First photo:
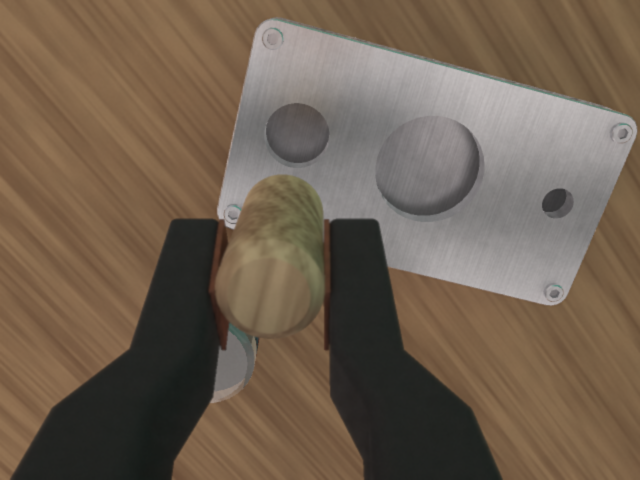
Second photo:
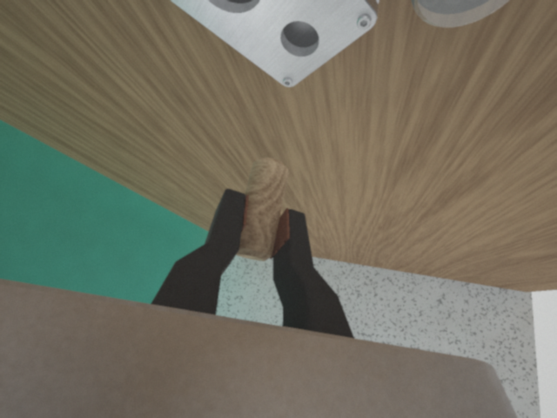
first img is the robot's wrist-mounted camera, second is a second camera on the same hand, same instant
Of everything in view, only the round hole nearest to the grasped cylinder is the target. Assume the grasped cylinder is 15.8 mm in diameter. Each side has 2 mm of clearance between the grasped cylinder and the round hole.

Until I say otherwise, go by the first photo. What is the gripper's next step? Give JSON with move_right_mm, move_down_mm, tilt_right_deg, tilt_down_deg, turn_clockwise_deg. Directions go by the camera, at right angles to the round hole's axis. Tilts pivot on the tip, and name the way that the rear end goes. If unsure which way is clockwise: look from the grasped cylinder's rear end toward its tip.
{"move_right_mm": 0.1, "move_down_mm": -0.9, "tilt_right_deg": 0, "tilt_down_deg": 0, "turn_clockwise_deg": 0}
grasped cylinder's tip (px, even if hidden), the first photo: [283, 210]
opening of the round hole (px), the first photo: [296, 136]
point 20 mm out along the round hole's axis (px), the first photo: [294, 150]
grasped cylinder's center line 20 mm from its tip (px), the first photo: [277, 246]
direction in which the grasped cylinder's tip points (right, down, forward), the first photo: [0.00, -0.35, 0.94]
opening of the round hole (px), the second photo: [299, 40]
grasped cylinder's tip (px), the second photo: [271, 164]
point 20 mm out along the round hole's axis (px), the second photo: [292, 71]
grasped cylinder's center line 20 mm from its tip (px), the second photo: [261, 208]
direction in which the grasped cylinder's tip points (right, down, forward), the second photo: [0.20, -0.94, 0.29]
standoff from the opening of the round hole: 70.9 mm
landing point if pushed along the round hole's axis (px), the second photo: [300, 38]
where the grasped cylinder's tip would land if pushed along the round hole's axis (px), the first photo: [296, 139]
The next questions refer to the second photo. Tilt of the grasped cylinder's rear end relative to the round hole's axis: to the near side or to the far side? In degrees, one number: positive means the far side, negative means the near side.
0
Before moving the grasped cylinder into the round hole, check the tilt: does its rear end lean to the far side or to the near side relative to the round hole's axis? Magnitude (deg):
0°
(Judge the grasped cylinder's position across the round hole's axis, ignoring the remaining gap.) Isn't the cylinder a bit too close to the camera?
Yes
